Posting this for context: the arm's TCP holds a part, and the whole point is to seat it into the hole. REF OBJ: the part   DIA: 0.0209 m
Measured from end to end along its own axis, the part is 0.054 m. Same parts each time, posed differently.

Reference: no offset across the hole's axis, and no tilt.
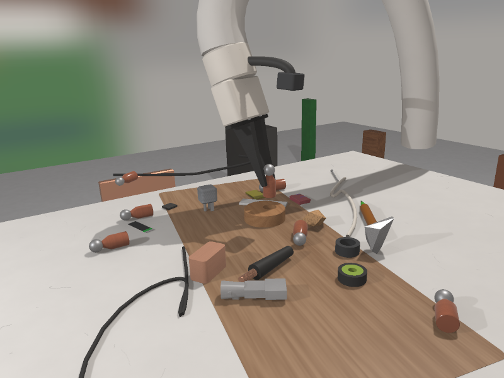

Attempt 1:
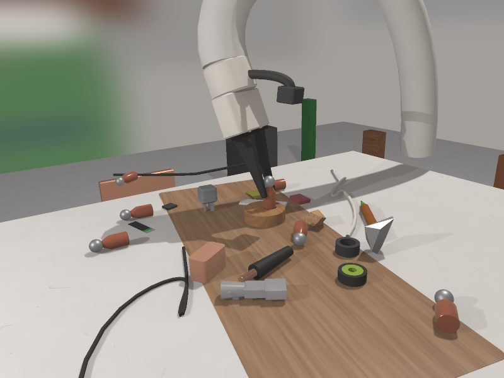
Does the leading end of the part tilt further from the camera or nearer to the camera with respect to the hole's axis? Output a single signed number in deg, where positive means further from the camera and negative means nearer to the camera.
0
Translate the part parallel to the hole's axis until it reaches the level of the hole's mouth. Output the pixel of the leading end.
x=269, y=207

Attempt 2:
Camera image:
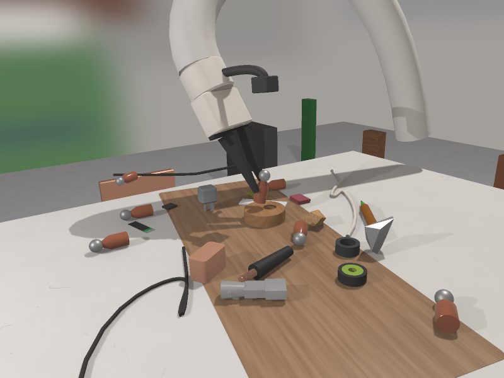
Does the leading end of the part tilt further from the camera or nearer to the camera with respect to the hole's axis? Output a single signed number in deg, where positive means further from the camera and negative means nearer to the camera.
-7
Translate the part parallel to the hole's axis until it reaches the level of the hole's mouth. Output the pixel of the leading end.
x=259, y=208

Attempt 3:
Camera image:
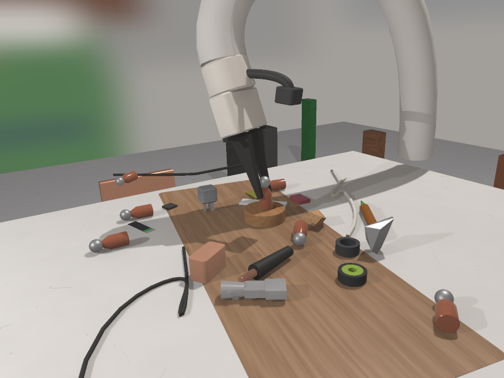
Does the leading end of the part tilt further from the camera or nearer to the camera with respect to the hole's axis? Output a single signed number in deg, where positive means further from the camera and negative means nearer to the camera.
-1
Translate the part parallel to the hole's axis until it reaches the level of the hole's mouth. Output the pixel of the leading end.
x=266, y=208

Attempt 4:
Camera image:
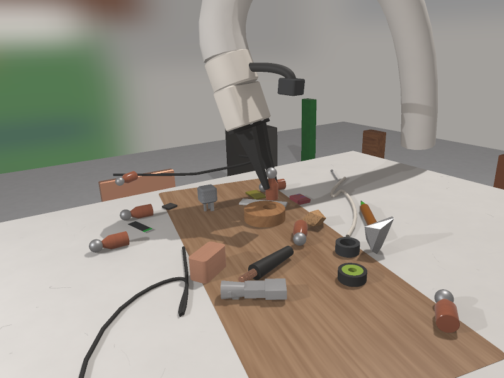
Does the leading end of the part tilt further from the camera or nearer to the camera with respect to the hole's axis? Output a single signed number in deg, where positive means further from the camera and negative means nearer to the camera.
0
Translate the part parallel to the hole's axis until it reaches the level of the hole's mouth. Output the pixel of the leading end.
x=272, y=204

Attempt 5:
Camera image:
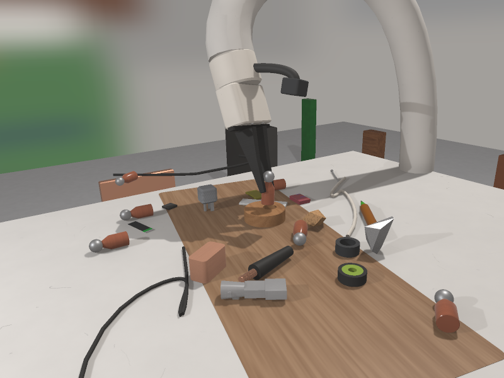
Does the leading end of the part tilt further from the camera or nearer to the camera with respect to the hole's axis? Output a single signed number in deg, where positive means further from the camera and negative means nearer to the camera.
-7
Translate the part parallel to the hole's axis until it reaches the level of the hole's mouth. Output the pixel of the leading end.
x=267, y=210

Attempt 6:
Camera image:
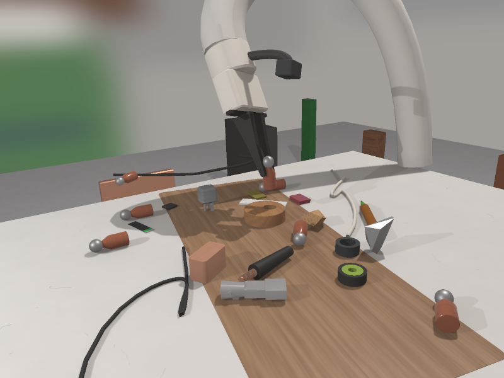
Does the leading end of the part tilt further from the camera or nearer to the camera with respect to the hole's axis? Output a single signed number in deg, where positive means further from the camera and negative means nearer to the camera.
6
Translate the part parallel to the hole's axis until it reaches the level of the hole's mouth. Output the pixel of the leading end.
x=270, y=206

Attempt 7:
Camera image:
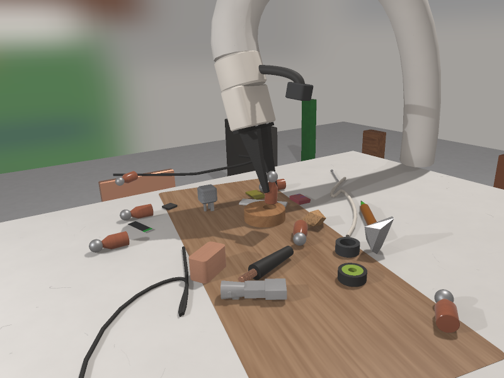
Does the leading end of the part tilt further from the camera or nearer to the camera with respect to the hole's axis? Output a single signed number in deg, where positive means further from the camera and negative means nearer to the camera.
-2
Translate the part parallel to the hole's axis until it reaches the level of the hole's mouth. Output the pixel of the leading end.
x=270, y=205
